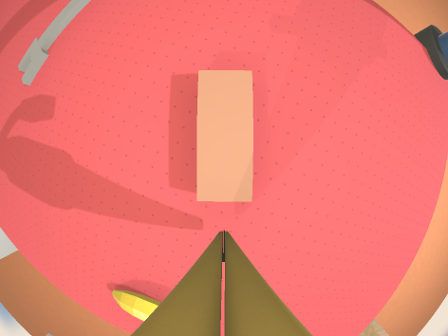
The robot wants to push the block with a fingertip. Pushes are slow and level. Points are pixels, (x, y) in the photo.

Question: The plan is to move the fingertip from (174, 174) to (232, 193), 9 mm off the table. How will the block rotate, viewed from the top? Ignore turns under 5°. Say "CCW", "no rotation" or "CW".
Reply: CCW
